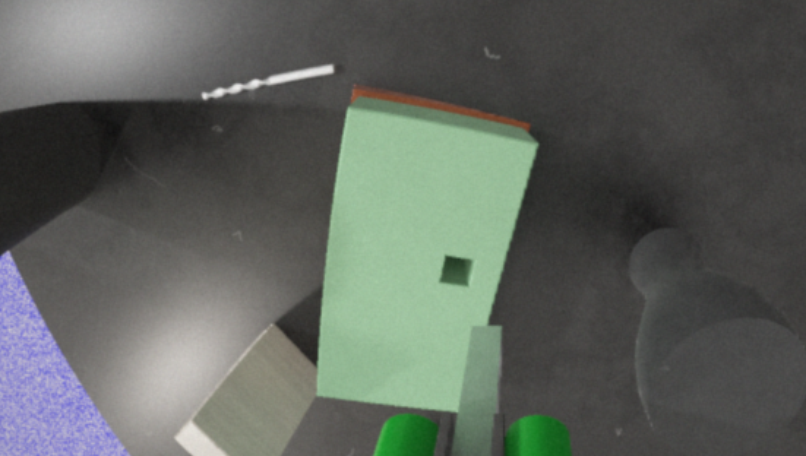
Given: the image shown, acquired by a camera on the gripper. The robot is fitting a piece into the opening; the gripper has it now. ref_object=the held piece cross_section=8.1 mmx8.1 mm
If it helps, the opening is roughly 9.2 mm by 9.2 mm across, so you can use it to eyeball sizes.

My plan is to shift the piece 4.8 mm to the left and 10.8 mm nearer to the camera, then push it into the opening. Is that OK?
Not yet. Tilt the piece's tail end 9.9 degrees to the right and 3.7 degrees further from the camera, pivoting on its leading end. Roll it 15.3 degrees clockwise, as seen from its tail end. Then make that move, and guide it straight in.

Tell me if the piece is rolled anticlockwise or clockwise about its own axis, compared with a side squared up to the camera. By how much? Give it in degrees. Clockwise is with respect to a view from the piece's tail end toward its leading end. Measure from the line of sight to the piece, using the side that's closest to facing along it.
Anticlockwise, 7.5 degrees

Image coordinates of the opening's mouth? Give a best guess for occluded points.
(457, 271)

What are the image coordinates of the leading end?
(487, 338)

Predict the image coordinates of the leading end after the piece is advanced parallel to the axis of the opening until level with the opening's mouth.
(478, 298)

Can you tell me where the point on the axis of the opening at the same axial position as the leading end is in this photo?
(463, 308)
